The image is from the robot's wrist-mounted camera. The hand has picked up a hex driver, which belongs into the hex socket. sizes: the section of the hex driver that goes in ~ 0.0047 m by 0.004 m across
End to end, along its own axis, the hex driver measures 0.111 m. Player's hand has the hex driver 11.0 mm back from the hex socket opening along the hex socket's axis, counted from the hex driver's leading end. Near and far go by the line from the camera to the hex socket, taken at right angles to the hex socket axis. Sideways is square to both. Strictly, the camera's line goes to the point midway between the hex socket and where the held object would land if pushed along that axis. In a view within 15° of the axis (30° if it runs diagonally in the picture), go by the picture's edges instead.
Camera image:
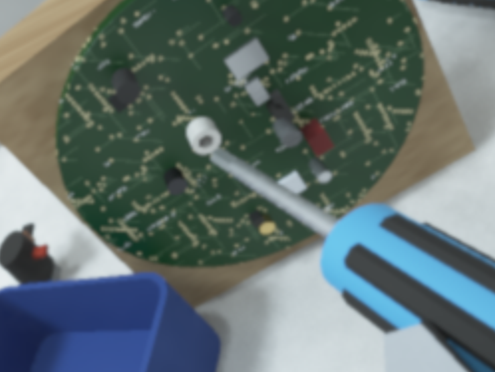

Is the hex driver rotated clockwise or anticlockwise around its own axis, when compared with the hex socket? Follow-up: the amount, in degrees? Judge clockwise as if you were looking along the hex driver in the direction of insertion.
Can't tell exactly from this view: somewhere between 29.0° clockwise and 8.0° anticlockwise. I'd look again from closer, or from another side.

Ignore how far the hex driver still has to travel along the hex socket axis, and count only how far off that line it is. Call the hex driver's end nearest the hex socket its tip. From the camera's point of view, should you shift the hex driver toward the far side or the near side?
The far side

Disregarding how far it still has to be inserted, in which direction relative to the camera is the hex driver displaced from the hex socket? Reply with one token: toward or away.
toward

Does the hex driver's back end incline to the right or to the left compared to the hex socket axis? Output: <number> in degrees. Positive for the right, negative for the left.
17.1

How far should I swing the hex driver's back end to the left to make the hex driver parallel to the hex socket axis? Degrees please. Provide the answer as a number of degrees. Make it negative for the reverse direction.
17.1

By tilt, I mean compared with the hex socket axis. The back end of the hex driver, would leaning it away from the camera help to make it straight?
Yes

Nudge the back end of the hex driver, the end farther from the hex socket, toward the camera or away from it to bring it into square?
Away from it
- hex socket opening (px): (206, 141)
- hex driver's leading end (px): (217, 154)
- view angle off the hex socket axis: 37.2°
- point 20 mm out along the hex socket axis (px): (226, 182)
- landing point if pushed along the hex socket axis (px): (206, 133)
